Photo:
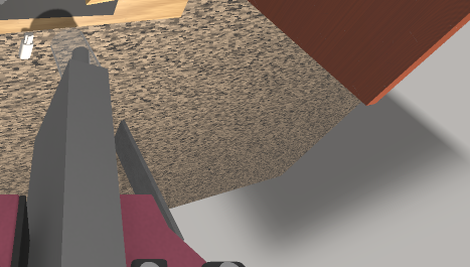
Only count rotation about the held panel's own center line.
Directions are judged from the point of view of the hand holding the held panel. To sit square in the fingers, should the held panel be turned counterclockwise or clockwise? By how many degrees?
Counterclockwise, 17°

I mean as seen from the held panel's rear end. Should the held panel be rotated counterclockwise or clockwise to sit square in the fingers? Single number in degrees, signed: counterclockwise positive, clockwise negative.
17
